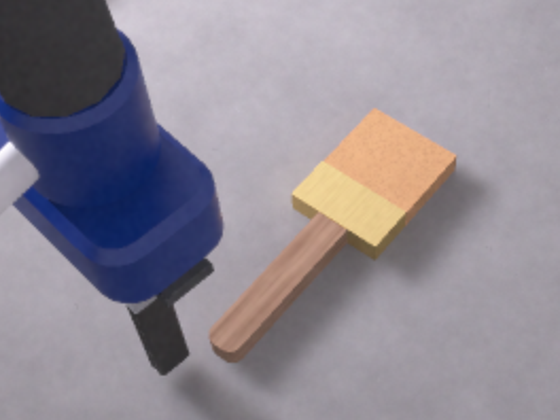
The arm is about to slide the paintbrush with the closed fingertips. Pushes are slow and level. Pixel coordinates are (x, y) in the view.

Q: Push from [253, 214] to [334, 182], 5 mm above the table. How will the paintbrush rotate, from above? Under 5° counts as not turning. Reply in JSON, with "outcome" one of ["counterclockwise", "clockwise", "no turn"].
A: {"outcome": "clockwise"}
